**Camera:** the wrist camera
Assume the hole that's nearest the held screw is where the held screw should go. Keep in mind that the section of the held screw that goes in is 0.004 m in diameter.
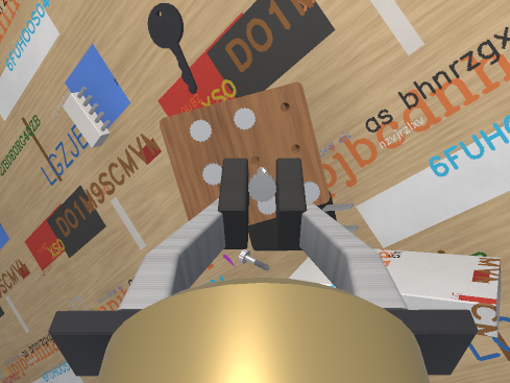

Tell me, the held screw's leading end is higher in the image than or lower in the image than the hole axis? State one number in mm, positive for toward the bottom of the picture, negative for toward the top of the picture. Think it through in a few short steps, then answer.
Leading end at (262, 172), hole at (254, 160)
Gap along the axis ≈ 36.6 mm
Pushed straight in, it lands at (254, 161)
Its miss has a component of 1.2 px toward the bottom of the picture
Scale that way ≈ 2.14 px/mm
Offset = 1.2 / 2.14 = 0.6 mm
So: 0.6
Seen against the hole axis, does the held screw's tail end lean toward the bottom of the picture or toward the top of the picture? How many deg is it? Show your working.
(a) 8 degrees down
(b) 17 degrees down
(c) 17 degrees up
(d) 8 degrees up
Leading end at (262, 172)
20 mm back along its center line: (262, 188)
If it were straight, that would be at (268, 180)
The difference has a component of 8.3 px toward the bottom of the picture
At about 2.94 px/mm, that's 8.3 / 2.94 = 2.8 mm
Its tail end leans asin(2.8 / 20) = 8° that way, so its leading end points toward the top of the picture
So: a
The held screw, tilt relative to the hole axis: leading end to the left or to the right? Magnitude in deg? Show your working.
Leading end at (262, 172)
20 mm back along its center line: (262, 188)
If it were straight, that would be at (268, 180)
The difference has a component of 6.0 px to the left
At about 2.96 px/mm, that's 6.0 / 2.96 = 2.0 mm
Its tail end leans asin(2.0 / 20) = 6° that way, so its leading end points to the right
So: right, 6 degrees
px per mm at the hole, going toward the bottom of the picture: 2.1
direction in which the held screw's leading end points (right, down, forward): [0.00, -0.27, 0.96]
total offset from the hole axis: 0.7 mm
